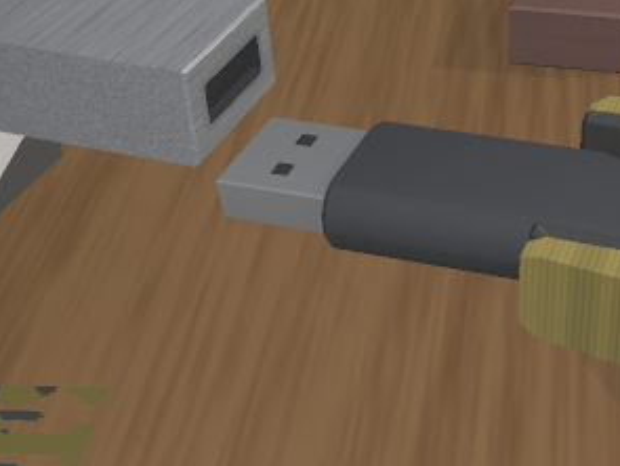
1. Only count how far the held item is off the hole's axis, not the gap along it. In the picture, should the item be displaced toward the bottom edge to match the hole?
No

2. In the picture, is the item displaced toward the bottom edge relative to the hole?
Yes

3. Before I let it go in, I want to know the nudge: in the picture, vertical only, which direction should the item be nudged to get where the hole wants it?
Up

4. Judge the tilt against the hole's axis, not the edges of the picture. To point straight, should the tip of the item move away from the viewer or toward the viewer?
toward

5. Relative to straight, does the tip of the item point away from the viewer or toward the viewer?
away

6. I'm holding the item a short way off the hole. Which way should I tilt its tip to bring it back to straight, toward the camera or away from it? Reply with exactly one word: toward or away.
toward

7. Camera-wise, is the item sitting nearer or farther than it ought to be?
nearer
